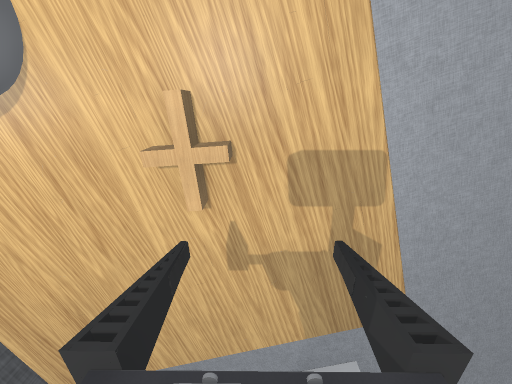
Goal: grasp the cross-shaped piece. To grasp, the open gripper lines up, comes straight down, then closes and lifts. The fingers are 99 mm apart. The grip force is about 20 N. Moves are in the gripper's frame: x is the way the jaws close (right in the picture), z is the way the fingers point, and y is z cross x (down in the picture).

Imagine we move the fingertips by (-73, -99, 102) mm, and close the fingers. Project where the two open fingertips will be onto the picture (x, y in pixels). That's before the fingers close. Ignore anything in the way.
(131, 98) and (235, 96)

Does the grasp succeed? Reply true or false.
true

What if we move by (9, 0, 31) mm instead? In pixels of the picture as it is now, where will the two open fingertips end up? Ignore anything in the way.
(212, 225) and (333, 224)

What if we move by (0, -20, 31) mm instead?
(197, 204) and (324, 203)

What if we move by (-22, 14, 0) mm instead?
(160, 265) and (299, 265)

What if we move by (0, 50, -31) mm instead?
(184, 343) and (339, 344)
